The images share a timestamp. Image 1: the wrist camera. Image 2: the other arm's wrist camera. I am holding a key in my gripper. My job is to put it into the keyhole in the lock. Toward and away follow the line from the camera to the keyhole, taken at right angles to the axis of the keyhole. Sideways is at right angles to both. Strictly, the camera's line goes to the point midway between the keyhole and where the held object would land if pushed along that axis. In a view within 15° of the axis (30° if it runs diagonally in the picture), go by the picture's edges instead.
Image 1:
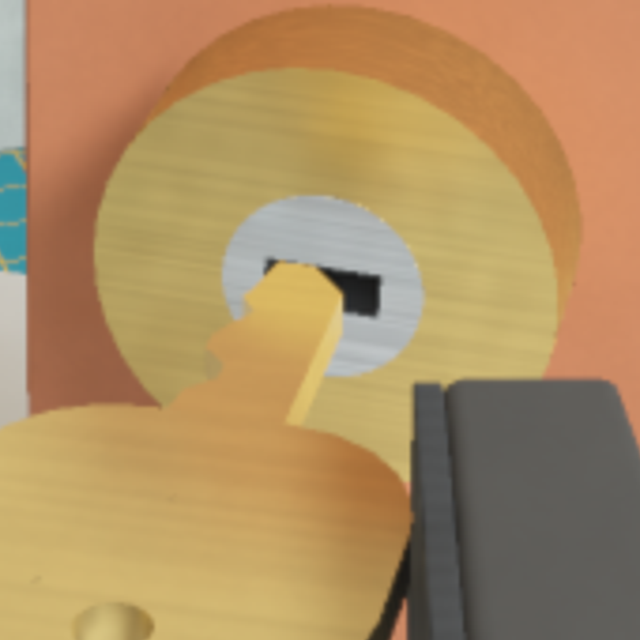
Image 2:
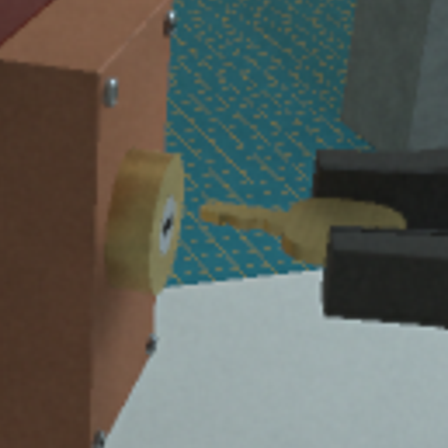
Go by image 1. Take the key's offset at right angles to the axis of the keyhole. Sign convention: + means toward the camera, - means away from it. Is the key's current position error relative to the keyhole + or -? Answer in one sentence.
The error is +.

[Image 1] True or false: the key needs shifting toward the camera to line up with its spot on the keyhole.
False

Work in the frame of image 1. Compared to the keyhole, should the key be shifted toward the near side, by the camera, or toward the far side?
Toward the far side, 4 mm.
